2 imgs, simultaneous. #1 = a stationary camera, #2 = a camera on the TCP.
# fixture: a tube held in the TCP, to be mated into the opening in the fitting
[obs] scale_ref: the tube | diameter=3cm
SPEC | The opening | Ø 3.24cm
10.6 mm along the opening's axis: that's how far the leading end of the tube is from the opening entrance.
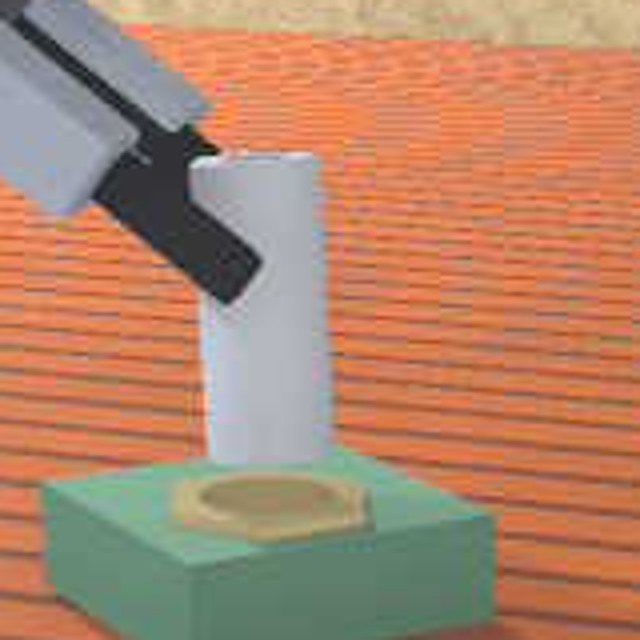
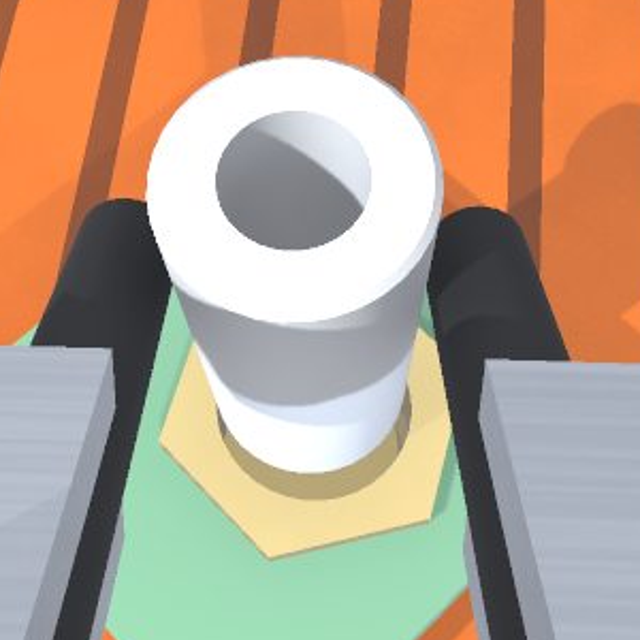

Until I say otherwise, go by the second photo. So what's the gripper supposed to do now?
Swing the tube's upper end 2 deg right and 4 deg away from the camera, pivoting on its leading end. Move the tube 1.0 mm right. Then slide it straight in.
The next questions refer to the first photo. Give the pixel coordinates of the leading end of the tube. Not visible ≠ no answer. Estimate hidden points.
(271, 452)
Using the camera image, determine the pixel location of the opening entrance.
(268, 495)
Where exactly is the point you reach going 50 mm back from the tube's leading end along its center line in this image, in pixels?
(259, 241)
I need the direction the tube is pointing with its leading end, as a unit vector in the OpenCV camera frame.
[0.04, 0.97, 0.23]
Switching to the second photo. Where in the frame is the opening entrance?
(313, 404)
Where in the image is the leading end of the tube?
(309, 378)
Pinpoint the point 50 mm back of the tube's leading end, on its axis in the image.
(299, 254)
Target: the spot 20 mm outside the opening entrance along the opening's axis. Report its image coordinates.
(316, 360)
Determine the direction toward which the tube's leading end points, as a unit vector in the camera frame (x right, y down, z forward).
[0.07, 0.37, 0.93]
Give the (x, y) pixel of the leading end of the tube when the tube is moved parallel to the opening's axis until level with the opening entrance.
(308, 401)
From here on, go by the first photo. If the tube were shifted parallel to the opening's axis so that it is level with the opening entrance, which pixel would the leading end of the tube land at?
(271, 494)
